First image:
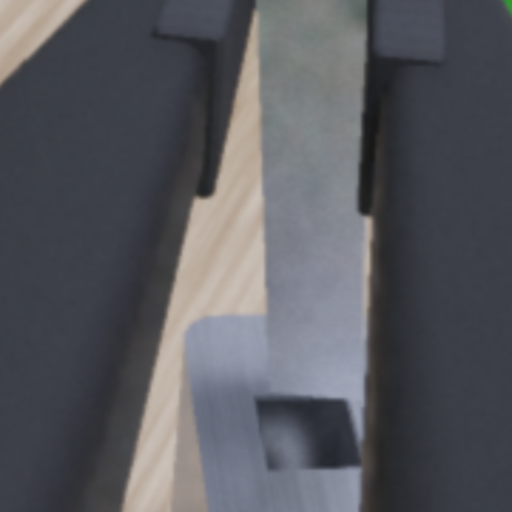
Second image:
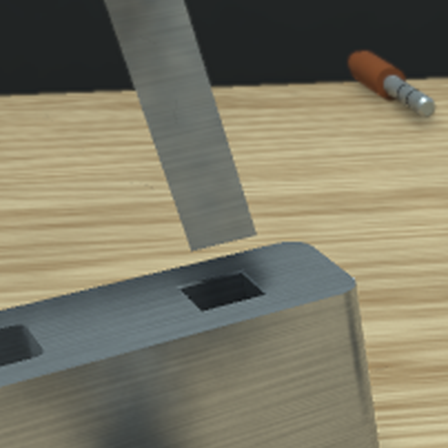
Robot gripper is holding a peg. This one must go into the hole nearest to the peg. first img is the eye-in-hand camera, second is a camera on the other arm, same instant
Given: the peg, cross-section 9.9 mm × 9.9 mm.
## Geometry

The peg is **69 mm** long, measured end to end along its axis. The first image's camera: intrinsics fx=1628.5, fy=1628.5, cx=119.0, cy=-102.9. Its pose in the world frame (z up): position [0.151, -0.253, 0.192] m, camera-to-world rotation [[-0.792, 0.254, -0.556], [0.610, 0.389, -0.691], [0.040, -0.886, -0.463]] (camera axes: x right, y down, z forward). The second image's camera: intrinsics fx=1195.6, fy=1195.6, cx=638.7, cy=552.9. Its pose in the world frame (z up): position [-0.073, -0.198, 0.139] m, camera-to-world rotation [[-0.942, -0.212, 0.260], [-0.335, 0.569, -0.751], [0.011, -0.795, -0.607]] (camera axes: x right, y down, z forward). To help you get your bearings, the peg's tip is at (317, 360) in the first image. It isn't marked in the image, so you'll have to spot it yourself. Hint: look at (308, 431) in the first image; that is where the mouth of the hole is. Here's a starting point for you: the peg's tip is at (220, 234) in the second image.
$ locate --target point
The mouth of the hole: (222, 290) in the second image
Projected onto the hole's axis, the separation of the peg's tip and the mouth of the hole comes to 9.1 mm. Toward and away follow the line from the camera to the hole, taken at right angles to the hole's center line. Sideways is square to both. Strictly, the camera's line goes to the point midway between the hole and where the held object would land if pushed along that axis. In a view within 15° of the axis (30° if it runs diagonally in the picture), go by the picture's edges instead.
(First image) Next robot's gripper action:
Tilt the peg's rear end 5.2° right and 6.1° away from the camera, pivoting on its tip. Twist it 13.6° counterclockwise, as seen from its rear end. Shift the peg 1.5 mm toward the camera. Then slide it straight in.
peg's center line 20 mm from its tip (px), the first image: (316, 227)
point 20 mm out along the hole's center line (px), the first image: (326, 293)
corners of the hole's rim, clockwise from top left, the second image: (178, 286), (241, 271), (266, 293), (202, 310)
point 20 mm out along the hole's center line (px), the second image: (195, 165)
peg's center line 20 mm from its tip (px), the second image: (177, 101)
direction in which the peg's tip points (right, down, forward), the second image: [0.12, 0.82, 0.57]
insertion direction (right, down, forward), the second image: [-0.01, 0.79, 0.61]
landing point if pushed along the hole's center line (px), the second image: (232, 288)
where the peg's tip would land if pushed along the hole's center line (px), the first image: (309, 421)
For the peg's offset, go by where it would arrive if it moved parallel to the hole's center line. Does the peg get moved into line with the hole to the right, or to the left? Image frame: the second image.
left
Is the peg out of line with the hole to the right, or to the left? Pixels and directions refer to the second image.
right
